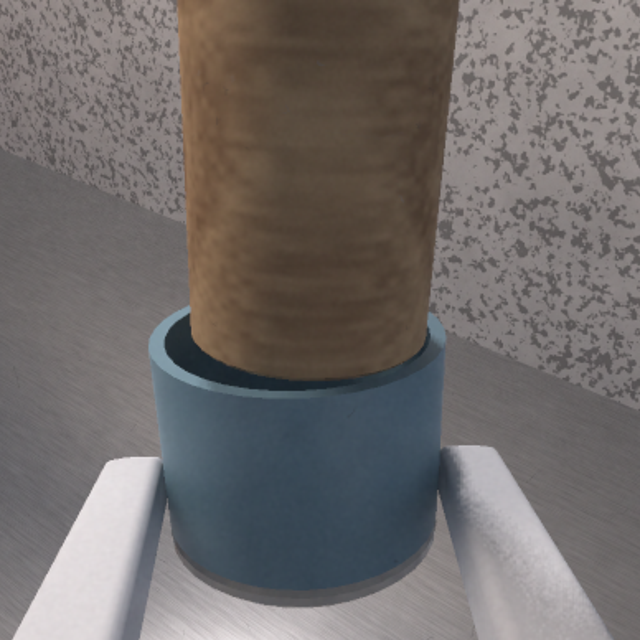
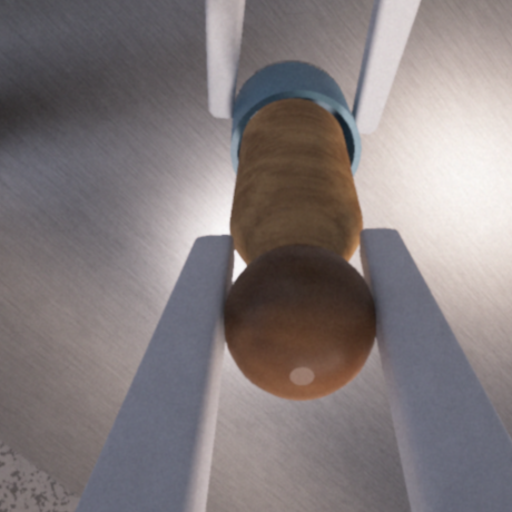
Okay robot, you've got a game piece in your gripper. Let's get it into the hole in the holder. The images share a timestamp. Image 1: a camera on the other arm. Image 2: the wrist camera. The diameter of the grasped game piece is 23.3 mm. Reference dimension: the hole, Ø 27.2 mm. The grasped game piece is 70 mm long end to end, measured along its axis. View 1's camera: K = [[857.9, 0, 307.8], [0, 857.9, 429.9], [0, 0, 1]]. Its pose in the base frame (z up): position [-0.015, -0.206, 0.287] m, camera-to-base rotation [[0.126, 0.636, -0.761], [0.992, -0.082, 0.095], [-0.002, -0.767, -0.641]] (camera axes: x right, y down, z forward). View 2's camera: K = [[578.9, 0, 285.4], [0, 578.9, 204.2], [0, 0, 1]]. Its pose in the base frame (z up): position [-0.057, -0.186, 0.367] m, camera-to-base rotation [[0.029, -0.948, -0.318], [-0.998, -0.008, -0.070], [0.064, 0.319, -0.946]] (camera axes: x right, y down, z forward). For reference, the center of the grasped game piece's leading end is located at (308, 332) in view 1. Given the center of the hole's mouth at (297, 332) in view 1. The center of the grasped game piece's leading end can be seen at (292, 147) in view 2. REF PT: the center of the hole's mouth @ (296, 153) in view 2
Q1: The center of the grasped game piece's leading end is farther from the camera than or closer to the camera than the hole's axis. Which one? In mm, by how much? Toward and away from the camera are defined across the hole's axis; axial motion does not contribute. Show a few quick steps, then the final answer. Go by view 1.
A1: View 1: leading end at (308, 332), hole at (297, 332)
View 2: leading end at (292, 147), hole at (296, 153)
Let g be the gap along the axis, d the offset away from view 1's camera, and s the offset to the right in view 1
s ≈ 1.2 mm
In view 1 it looks 0.0 mm out along the axis: 0.93 g + 0.38 d = 0.0
In view 2 it looks -1.6 mm out along the axis: 0.43 g + 0.86 d - 0.28 s = -1.6
Solving: g = 0.8 mm, d = -1.8 mm
So: Closer, 1.8 mm
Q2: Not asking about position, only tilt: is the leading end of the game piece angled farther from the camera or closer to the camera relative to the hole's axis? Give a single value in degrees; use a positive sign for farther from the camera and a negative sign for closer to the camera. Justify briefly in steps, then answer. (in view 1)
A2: Leading end at (308, 332)
20 mm back along its center line: (314, 123)
If it were straight, that would be at (302, 123)
The difference has a component of 0.3 px closer to the camera
At about 1.87 px/mm, that's 0.3 / 1.87 = 0.2 mm
Its tail end leans asin(0.2 / 20) = 1° that way, so its leading end points farther from the camera
So: 1
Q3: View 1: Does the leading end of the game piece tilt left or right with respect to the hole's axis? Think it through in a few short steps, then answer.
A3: Leading end at (308, 332)
20 mm back along its center line: (314, 123)
If it were straight, that would be at (302, 123)
The difference has a component of 11.8 px right
At about 11.23 px/mm, that's 11.8 / 11.23 = 1.1 mm
Its tail end leans asin(1.1 / 20) = 3° that way, so its leading end points left
So: Left
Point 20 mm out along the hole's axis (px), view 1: (290, 129)
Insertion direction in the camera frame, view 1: [0.03, 0.88, 0.48]
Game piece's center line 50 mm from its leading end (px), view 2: (298, 278)
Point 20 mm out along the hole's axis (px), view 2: (303, 195)
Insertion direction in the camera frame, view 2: [-0.06, -0.50, 0.86]
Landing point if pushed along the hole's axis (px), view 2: (292, 145)
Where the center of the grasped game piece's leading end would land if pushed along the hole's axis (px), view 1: (308, 339)
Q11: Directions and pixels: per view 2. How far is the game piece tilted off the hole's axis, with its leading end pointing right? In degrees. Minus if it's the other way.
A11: 3
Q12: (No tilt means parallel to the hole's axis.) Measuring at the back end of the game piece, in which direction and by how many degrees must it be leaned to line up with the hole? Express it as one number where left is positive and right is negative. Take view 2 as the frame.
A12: -3°
